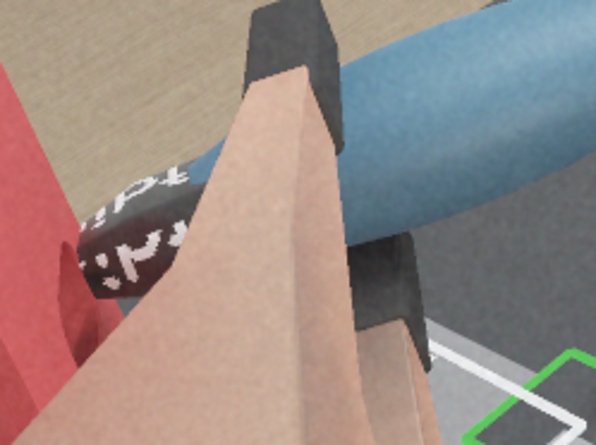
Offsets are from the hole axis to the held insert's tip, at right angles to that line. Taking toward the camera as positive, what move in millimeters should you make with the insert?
3.0 mm
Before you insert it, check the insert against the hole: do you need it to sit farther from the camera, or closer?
Closer
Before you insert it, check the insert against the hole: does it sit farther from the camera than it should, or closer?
Farther
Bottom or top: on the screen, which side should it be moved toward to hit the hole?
bottom
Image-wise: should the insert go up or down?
Down
